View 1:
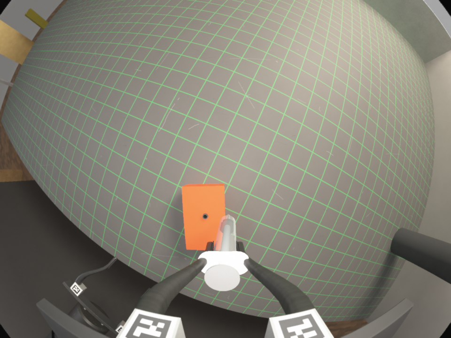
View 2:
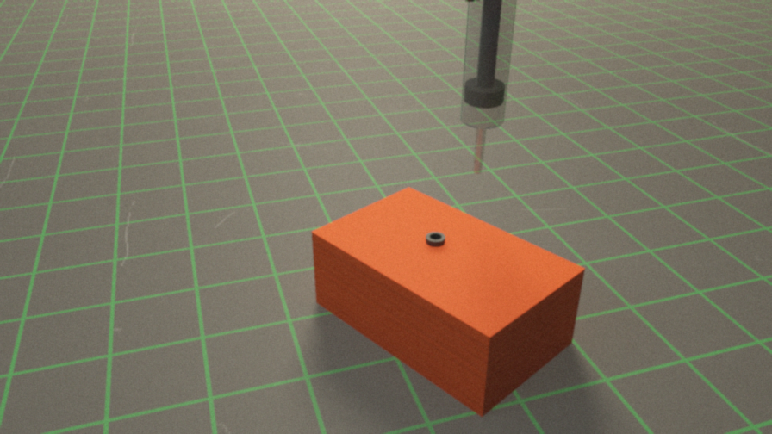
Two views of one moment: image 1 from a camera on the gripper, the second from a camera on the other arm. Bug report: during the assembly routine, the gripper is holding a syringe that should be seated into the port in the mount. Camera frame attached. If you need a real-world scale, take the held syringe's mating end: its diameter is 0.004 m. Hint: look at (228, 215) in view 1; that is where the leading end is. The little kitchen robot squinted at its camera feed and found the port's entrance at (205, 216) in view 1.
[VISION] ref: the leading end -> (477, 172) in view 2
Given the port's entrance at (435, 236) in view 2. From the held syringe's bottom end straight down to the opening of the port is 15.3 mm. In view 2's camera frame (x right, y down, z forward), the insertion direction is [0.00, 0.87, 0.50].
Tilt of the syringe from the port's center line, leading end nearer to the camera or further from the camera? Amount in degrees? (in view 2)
Further, 4°
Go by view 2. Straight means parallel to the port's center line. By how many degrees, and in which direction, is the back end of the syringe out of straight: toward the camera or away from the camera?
4°, toward the camera
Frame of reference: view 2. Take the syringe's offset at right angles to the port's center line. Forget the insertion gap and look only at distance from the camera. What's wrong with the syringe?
Too far from the camera.
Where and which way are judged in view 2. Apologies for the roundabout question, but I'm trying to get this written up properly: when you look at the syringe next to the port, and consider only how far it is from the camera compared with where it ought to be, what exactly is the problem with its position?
It's too far from the camera
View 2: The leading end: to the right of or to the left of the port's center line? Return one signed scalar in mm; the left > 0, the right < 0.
-15
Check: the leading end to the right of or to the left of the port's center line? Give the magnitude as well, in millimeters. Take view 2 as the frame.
Right, 15 mm
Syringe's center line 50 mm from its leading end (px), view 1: (226, 233)
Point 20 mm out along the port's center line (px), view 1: (203, 221)
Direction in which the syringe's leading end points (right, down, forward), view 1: [0.05, -0.06, 1.00]
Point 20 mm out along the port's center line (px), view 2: (437, 189)
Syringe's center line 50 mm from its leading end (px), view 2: (488, 50)
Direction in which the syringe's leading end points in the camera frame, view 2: [0.00, 0.83, 0.56]
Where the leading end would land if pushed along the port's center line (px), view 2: (474, 205)
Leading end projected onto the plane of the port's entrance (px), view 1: (228, 212)
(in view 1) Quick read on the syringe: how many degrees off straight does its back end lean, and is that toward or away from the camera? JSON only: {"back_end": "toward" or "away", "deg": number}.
{"back_end": "away", "deg": 4}
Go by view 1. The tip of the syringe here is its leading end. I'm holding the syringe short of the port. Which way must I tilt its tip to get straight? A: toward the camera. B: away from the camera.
B
